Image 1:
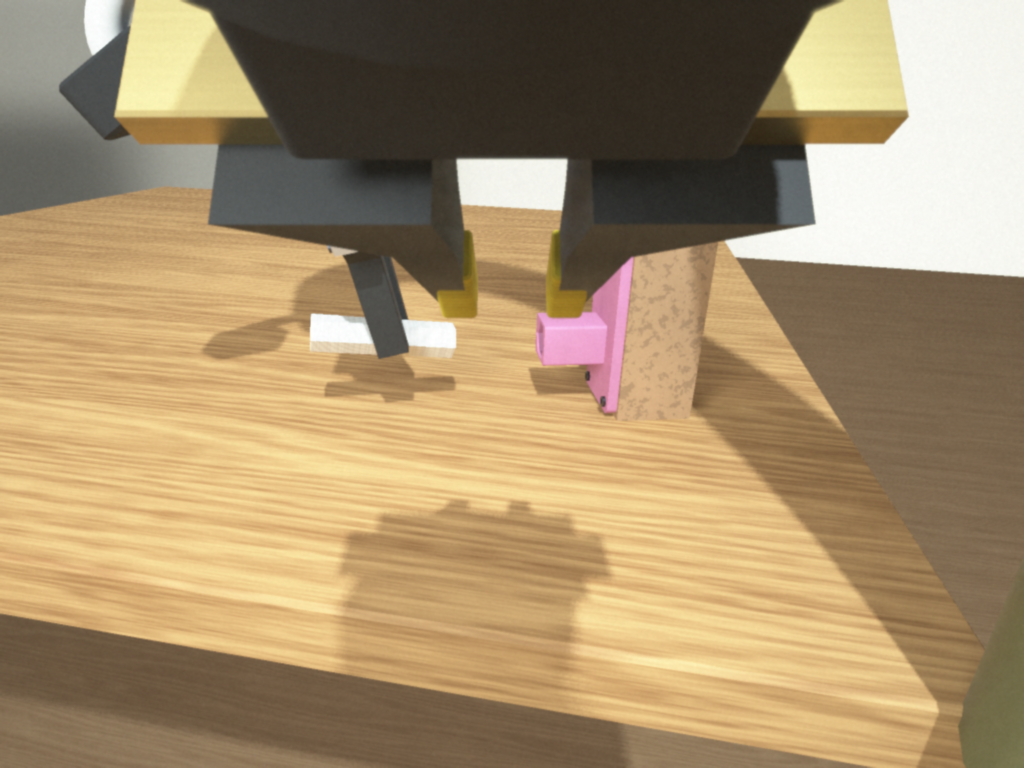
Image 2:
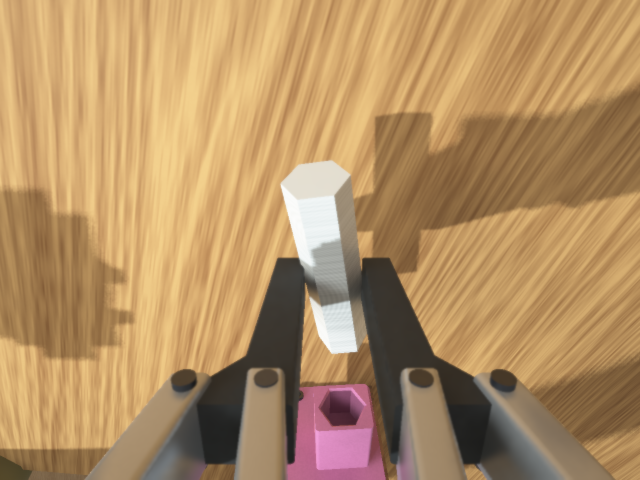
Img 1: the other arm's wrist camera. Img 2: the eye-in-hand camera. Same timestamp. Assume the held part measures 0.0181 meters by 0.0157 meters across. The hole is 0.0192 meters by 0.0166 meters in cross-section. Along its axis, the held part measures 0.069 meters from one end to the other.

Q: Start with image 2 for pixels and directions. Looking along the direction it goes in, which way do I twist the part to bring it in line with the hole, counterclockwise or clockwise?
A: Twist it 3° counterclockwise.
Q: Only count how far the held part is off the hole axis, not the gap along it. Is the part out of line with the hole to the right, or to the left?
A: left
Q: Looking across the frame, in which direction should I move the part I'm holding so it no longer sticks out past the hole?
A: To the right.
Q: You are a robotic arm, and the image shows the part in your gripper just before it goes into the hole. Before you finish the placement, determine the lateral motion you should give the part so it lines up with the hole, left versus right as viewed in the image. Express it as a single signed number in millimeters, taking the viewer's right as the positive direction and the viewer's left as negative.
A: +0.7 mm
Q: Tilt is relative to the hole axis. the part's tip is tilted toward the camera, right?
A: no
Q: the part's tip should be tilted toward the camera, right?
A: yes
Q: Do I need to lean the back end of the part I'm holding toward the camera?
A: No.
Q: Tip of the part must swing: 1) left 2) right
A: 1
